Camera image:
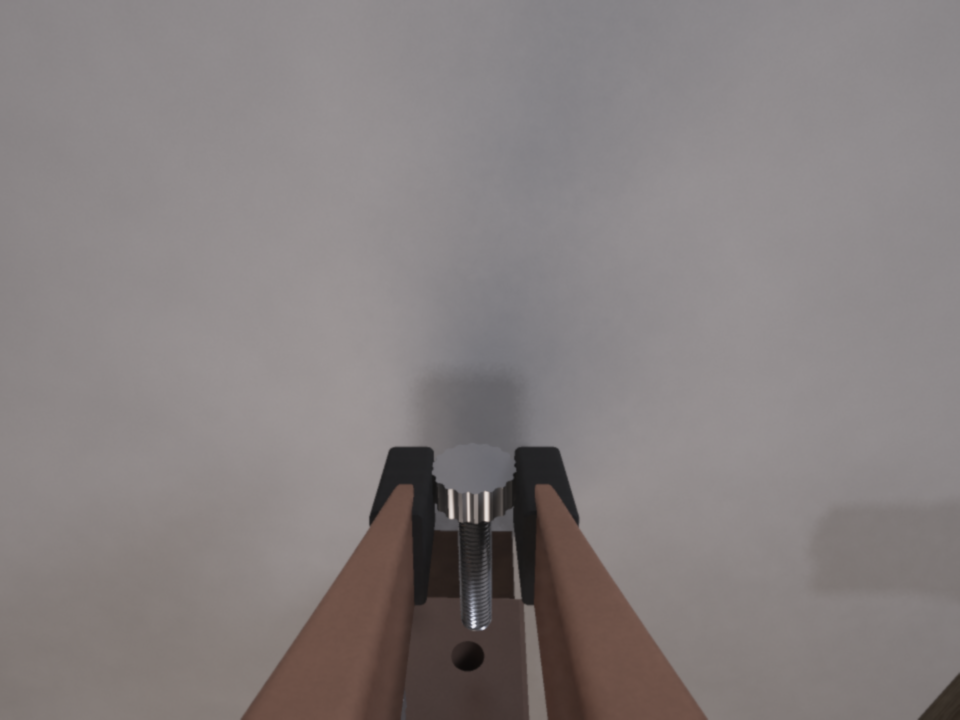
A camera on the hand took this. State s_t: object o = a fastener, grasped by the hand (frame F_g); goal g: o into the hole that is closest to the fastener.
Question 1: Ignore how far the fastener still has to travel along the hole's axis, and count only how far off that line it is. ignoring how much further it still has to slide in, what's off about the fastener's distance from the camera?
it's too close

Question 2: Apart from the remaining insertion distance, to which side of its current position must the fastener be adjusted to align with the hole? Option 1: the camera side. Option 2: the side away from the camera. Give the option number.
2

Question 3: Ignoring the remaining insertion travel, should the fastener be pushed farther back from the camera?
Yes.

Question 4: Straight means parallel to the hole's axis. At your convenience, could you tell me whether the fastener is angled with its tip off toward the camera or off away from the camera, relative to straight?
Toward

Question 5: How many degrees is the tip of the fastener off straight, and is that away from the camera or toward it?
5°, toward the camera

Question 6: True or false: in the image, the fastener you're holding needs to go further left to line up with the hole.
True

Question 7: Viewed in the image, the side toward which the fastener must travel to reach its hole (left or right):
Left
